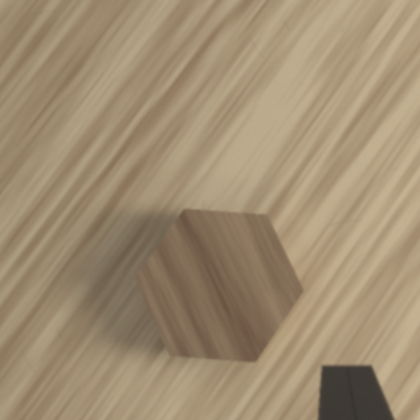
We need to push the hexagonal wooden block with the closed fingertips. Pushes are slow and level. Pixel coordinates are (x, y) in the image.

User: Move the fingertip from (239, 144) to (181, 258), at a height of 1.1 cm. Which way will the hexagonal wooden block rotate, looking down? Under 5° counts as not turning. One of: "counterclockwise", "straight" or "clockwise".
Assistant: counterclockwise
